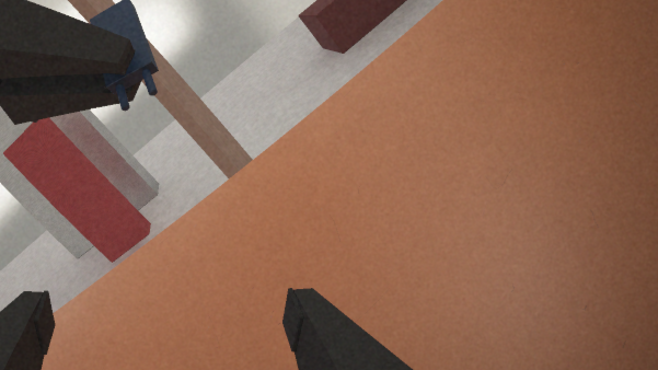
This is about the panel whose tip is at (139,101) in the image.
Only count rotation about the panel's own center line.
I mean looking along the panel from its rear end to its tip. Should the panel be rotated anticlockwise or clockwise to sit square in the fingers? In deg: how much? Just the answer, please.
Anticlockwise, 15 deg
